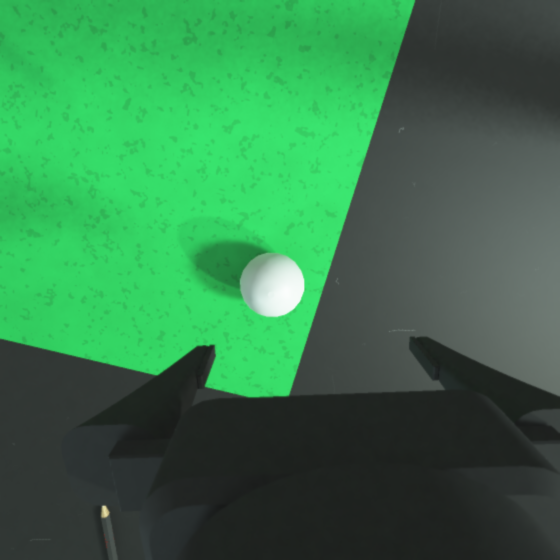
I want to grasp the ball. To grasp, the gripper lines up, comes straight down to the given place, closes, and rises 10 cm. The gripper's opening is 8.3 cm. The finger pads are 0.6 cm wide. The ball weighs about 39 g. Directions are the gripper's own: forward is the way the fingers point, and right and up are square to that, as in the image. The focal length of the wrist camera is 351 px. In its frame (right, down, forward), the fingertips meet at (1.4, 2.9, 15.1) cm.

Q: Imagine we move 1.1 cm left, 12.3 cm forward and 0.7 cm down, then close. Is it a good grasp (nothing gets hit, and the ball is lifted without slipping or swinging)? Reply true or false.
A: true

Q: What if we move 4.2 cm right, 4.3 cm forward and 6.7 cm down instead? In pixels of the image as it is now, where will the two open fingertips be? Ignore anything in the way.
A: (308, 414) and (447, 409)

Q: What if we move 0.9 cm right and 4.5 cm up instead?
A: (227, 246) and (438, 237)

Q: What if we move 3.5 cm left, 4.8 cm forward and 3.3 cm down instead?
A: (176, 365) and (317, 360)

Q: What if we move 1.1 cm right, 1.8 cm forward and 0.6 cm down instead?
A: (246, 342) and (418, 335)
